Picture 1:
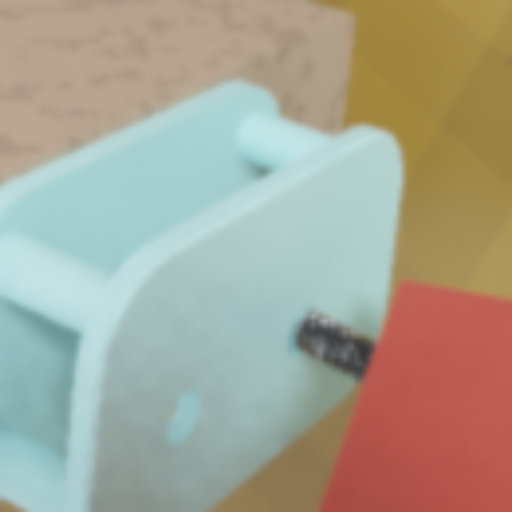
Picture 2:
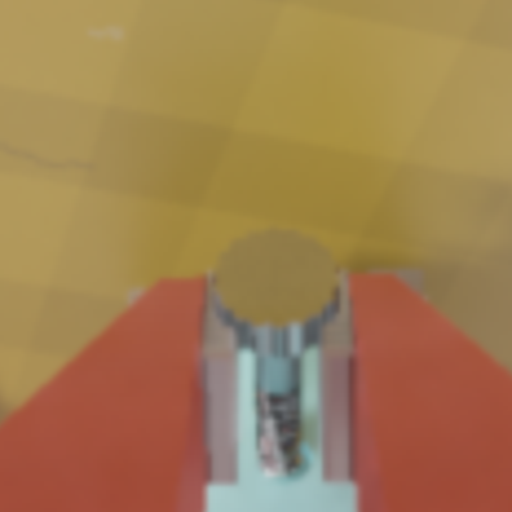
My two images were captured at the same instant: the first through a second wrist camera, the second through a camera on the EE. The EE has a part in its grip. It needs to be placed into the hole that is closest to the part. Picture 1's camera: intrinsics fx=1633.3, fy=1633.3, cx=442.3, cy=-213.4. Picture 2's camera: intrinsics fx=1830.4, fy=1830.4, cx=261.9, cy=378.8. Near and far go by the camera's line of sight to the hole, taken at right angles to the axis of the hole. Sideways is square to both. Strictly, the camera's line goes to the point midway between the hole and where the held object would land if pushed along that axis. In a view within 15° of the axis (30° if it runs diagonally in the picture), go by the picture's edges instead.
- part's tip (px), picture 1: [304, 327]
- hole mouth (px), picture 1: [301, 331]
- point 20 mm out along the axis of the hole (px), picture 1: [490, 413]
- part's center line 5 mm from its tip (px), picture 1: [349, 351]
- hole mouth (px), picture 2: [286, 460]
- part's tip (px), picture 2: [279, 458]
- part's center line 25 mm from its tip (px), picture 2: [276, 281]
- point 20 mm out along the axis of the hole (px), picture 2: [261, 324]
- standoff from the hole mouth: 0.3 mm
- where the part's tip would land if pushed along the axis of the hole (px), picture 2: [279, 460]
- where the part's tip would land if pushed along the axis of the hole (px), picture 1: [302, 326]
